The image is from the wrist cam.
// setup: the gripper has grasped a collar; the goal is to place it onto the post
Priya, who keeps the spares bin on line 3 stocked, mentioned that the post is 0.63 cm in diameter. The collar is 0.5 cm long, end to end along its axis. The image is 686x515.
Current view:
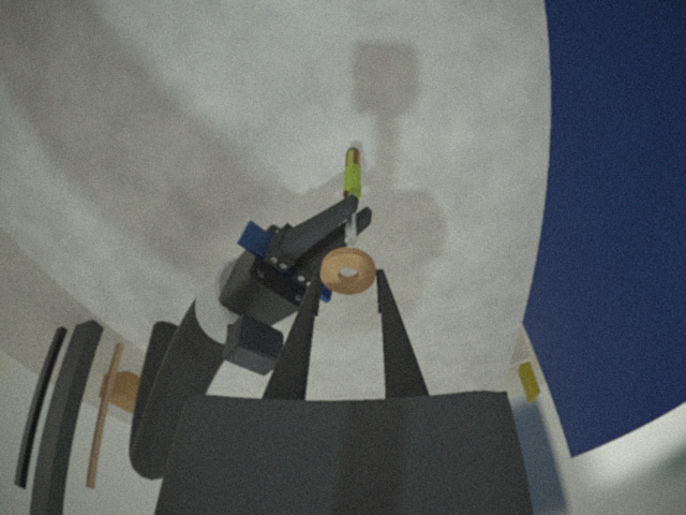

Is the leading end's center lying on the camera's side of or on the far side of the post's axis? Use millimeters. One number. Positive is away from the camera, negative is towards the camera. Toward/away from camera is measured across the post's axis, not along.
1.8

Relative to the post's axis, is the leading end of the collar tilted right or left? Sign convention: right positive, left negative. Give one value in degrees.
0.0
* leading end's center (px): (348, 268)
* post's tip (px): (350, 242)
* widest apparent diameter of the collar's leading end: 54 px
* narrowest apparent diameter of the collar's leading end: 41 px
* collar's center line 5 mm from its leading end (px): (348, 275)
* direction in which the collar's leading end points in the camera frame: [0.04, -0.63, 0.78]
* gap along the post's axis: 20.4 mm
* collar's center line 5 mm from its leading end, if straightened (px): (348, 275)
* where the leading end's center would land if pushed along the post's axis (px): (349, 245)
